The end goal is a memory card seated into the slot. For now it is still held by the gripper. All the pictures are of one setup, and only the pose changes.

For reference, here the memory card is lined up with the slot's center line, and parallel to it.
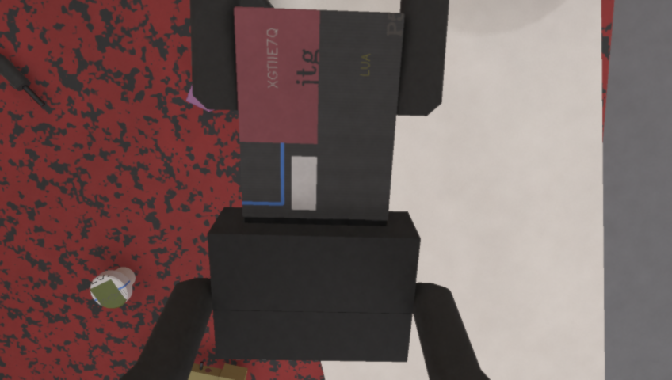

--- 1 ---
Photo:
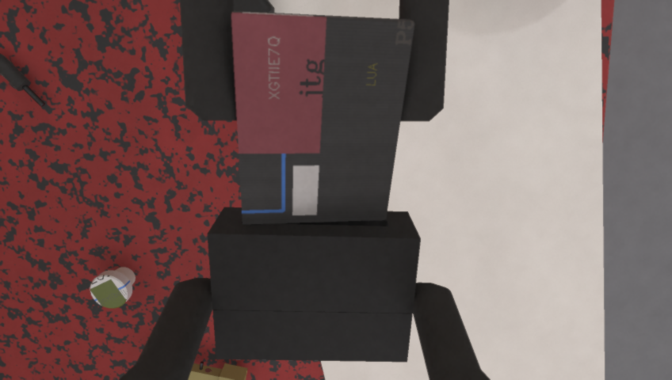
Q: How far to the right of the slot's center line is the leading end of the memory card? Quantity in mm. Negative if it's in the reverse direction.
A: 0.0
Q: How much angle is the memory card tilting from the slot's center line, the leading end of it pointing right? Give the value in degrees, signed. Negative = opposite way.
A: -1
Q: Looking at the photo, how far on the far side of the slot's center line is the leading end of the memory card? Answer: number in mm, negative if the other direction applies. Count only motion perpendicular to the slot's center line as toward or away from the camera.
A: 0.1
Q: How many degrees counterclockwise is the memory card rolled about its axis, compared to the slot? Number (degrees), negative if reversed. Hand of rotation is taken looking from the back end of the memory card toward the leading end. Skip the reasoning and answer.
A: 8
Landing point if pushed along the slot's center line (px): (315, 221)
